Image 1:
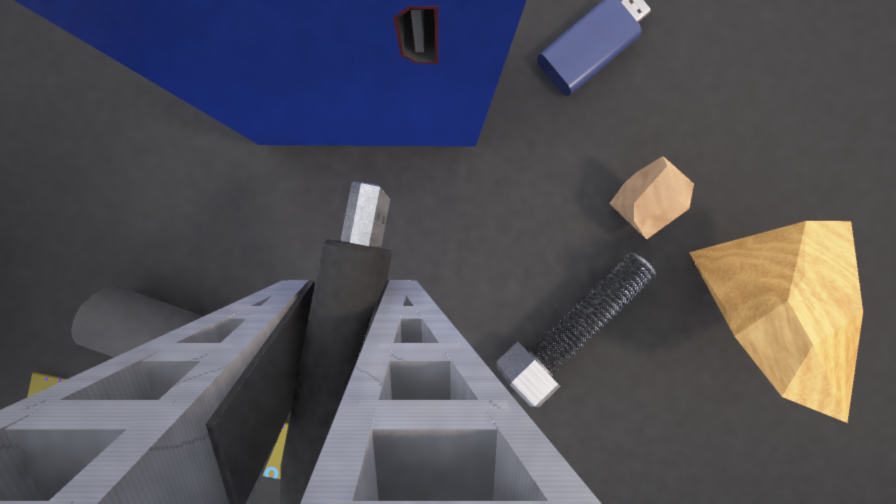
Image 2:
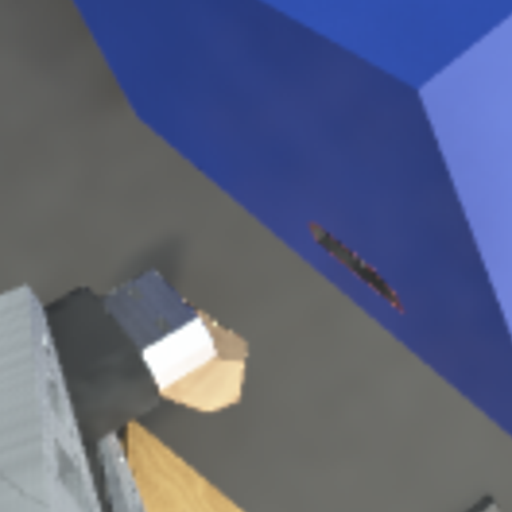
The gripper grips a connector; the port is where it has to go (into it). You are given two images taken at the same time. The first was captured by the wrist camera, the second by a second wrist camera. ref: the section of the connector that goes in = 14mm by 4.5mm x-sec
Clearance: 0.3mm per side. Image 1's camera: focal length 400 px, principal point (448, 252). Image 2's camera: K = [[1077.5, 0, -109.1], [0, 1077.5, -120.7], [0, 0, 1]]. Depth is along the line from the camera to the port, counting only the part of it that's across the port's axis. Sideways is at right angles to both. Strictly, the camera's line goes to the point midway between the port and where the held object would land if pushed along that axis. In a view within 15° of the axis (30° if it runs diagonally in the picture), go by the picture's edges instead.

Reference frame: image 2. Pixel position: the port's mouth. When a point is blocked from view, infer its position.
(351, 261)
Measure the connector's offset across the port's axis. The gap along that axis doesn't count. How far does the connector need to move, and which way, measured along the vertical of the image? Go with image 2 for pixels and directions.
8.5 mm toward the bottom
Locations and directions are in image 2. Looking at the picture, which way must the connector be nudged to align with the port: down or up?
Down
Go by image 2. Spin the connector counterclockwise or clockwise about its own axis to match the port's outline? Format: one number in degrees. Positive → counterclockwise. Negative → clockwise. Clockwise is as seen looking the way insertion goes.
1
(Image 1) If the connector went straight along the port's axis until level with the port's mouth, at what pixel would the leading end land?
(371, 54)
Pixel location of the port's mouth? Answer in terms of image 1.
(418, 38)
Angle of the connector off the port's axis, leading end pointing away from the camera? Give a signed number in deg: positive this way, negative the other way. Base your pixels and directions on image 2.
8
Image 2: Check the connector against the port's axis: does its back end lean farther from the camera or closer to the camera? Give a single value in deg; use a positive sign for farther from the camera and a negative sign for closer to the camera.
-8
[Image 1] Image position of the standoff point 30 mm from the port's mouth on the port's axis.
(418, 242)
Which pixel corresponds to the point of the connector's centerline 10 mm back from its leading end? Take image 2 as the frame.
(114, 344)
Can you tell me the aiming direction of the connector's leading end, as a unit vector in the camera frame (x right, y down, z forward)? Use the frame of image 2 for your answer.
[0.89, -0.41, 0.21]
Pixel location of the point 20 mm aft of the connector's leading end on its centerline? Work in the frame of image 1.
(348, 313)
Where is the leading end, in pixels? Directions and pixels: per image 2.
(180, 304)
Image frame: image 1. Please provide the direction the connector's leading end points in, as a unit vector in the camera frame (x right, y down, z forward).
[0.19, -0.98, 0.00]
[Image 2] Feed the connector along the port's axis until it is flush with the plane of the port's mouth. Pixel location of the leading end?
(307, 202)
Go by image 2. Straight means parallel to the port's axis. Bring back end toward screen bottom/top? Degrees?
Toward screen bottom, 7°
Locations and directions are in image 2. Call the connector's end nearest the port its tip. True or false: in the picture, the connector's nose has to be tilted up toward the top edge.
True
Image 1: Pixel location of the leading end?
(372, 189)
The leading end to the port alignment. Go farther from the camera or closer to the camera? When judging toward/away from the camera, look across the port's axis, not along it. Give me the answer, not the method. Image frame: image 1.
closer
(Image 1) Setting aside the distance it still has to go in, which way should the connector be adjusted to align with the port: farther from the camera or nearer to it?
Nearer
